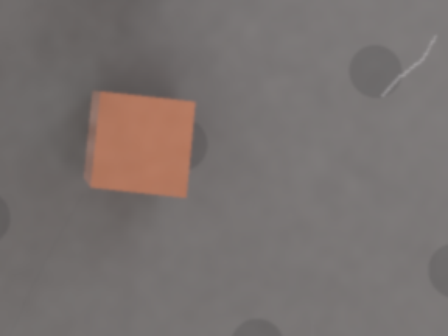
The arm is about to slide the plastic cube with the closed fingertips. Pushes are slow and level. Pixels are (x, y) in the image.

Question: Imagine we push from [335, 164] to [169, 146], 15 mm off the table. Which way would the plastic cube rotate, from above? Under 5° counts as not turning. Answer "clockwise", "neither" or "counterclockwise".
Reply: neither
